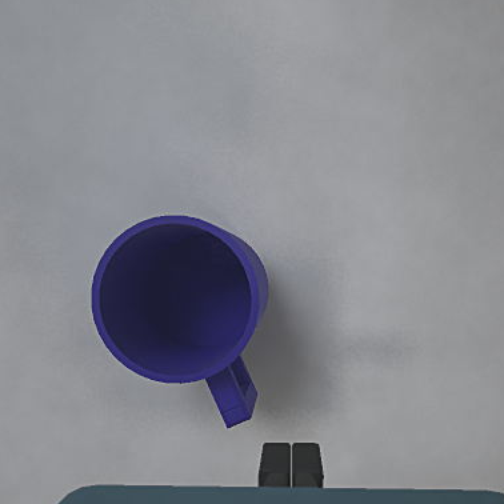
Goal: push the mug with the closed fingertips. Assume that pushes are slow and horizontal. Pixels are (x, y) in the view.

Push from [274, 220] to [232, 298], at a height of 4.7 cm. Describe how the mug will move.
It slides, and turns clockwise by about 20° (seen from above).
